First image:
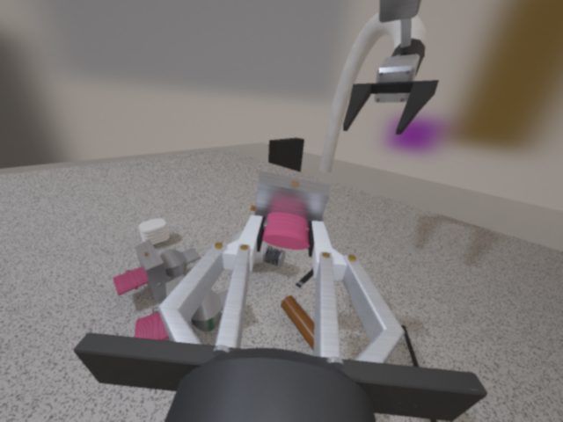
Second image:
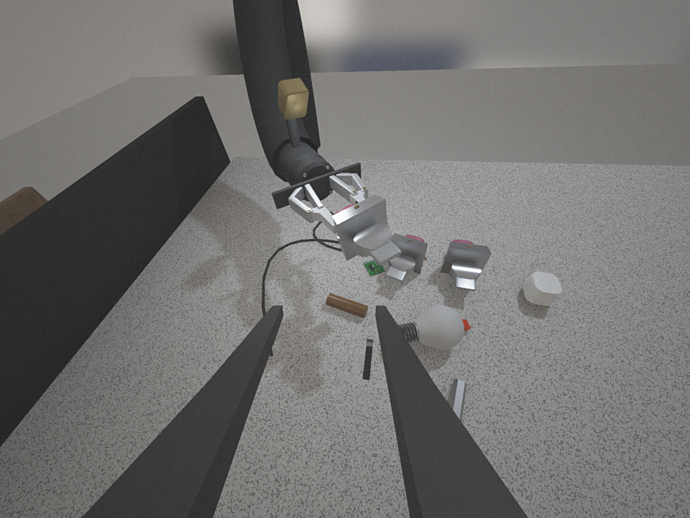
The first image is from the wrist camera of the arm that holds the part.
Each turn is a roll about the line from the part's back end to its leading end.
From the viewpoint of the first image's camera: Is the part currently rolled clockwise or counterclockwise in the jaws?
Clockwise
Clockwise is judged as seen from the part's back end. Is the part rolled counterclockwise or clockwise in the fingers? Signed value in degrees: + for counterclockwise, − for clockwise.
-6
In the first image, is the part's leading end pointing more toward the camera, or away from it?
Away
